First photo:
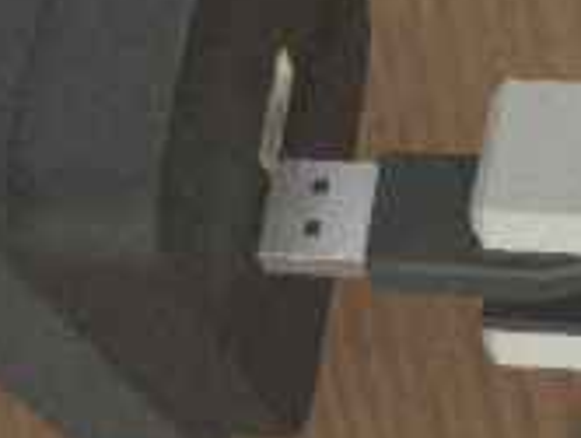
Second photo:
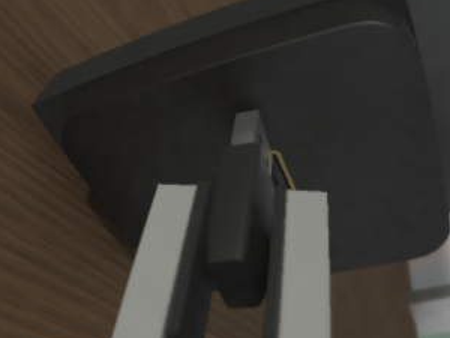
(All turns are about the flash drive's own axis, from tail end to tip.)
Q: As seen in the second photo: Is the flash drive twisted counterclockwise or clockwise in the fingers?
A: Counterclockwise

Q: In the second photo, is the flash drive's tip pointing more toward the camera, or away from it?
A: Away

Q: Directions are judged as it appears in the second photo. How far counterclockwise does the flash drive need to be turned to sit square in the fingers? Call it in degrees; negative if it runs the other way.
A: -14

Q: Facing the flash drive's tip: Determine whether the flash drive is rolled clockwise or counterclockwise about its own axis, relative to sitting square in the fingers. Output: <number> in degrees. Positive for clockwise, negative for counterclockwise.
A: 14

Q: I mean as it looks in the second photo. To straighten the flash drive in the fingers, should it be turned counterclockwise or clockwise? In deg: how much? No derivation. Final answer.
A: 14 degrees clockwise
